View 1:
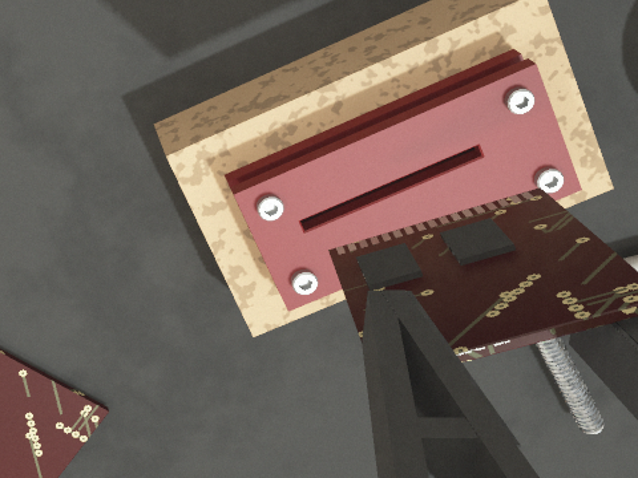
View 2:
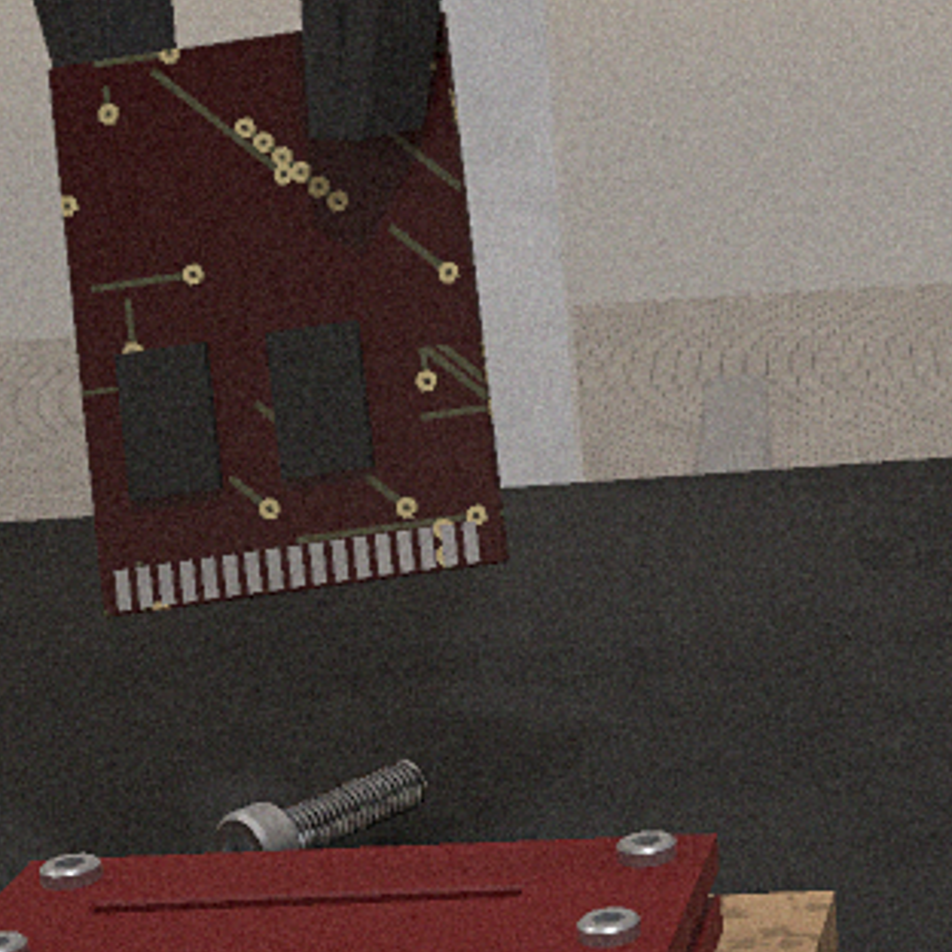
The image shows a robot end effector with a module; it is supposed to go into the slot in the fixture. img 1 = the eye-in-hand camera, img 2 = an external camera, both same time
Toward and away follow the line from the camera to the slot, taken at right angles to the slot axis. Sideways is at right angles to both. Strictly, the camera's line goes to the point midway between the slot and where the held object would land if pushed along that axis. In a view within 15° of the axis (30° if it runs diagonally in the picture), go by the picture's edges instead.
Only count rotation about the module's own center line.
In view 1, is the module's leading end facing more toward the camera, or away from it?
away
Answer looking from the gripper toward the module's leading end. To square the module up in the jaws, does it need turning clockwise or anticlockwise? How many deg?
21 degrees clockwise
